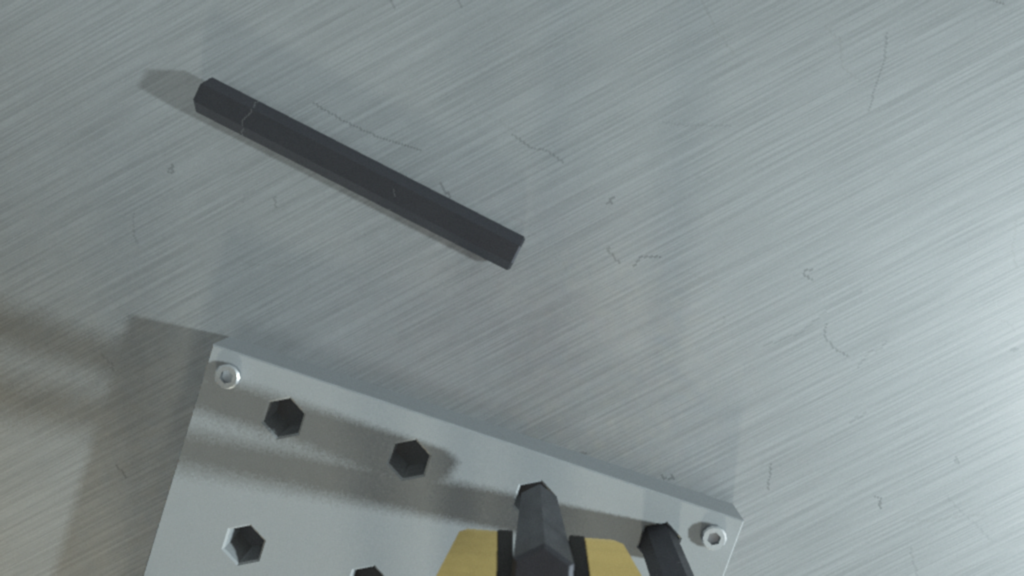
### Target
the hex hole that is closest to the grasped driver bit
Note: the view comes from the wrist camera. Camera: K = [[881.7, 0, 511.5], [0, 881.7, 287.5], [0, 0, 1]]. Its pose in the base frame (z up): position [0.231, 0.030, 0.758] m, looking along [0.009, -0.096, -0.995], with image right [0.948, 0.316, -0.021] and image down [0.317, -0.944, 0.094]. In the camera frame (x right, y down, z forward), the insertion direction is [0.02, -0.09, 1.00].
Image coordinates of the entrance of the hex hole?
(534, 501)

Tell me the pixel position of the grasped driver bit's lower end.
(538, 504)

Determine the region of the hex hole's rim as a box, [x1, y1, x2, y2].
[514, 482, 554, 519]

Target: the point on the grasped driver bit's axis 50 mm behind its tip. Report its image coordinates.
(540, 542)

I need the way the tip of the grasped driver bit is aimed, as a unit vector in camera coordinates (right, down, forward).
[0.02, 0.13, 0.99]

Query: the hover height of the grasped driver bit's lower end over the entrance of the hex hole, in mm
11.0 mm

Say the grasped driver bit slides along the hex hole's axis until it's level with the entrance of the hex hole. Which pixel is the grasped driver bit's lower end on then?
(537, 487)

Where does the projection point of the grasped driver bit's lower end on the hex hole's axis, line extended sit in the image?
(534, 518)

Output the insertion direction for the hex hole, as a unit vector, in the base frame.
[0.00, 0.00, -1.00]

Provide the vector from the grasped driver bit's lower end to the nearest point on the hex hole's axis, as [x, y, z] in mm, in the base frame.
[0.2, -3.1, 0.0]

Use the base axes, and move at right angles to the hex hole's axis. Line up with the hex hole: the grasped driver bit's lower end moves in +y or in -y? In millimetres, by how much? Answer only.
-y, 3.1 mm

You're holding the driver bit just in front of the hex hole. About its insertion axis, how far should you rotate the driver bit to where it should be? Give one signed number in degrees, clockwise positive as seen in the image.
+14°

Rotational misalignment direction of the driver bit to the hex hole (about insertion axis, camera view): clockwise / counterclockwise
counterclockwise

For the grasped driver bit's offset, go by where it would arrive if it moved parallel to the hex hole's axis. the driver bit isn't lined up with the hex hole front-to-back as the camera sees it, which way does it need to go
back, away from the camera

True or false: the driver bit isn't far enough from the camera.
True

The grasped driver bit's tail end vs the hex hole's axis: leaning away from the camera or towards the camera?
Towards

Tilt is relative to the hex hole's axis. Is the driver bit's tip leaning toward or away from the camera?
It's leaning away from the camera.

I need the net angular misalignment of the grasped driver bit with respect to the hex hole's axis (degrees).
13°
